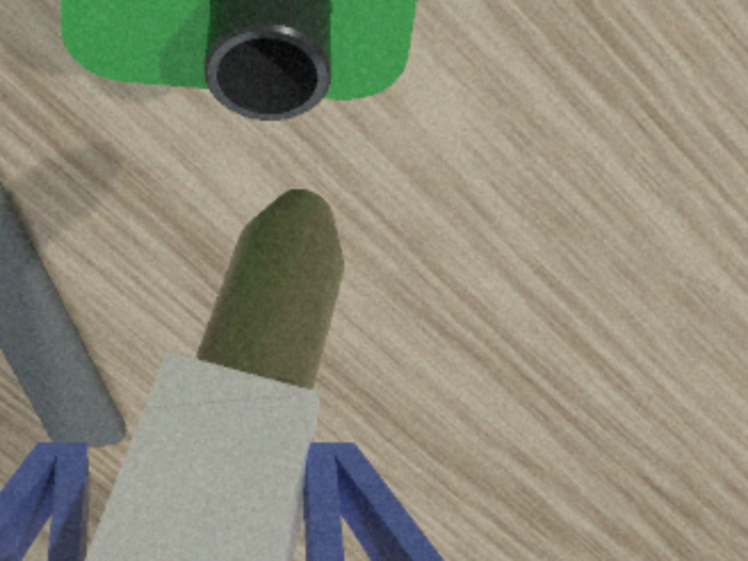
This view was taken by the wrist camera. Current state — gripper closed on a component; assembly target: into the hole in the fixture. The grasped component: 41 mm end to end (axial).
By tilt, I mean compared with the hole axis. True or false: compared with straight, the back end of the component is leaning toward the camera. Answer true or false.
true

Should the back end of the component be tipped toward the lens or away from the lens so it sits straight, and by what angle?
Away from the lens, 7°

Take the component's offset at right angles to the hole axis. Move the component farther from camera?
No

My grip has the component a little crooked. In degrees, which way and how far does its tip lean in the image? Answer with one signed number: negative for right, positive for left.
-11°

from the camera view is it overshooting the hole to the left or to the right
to the right

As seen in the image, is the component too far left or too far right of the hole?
Too far right
